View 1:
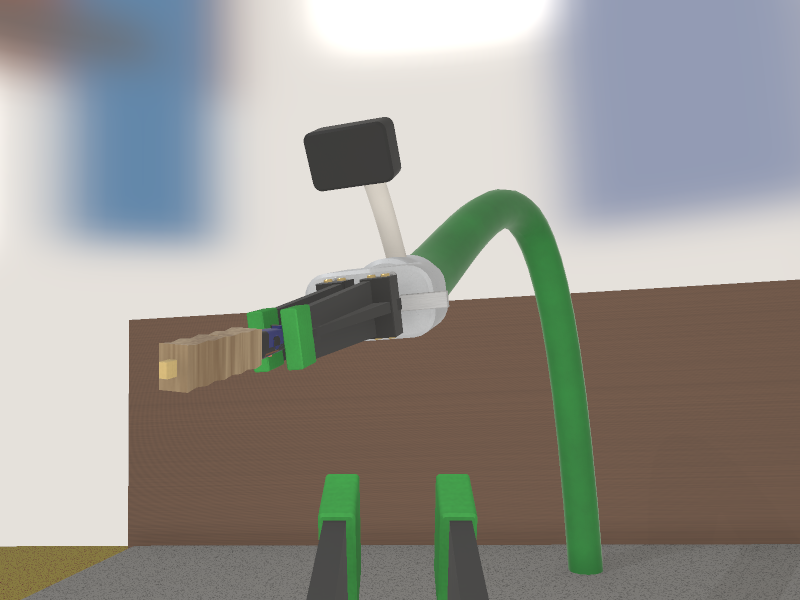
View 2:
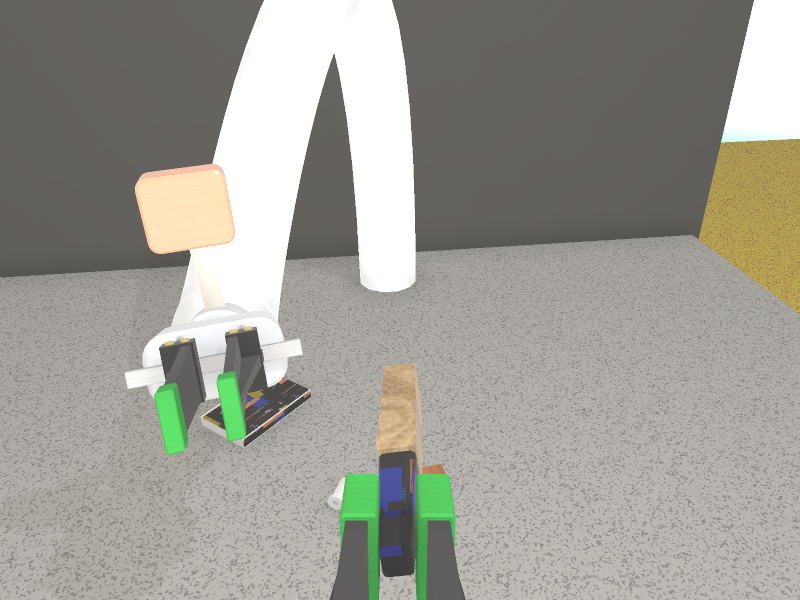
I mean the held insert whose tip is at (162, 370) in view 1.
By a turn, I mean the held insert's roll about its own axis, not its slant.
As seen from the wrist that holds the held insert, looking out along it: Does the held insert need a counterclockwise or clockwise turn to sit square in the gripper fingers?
Clockwise
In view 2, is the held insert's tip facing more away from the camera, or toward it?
Away
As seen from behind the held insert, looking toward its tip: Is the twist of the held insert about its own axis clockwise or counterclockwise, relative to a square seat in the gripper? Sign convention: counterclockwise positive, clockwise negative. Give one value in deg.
8.0
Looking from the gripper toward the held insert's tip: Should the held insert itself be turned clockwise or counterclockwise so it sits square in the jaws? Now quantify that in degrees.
Clockwise, 8.0 deg
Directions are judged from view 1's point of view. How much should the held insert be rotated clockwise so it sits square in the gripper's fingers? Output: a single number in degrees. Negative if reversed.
-8.0
